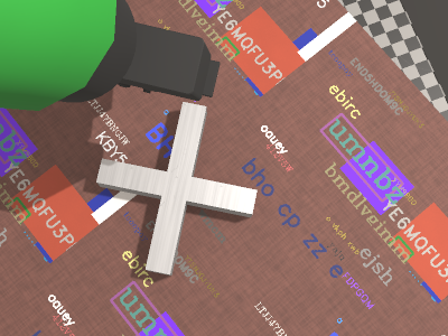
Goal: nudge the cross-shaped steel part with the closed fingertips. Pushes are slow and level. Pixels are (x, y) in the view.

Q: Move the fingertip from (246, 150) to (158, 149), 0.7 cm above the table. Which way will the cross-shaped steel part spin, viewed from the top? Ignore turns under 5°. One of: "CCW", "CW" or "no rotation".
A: CCW
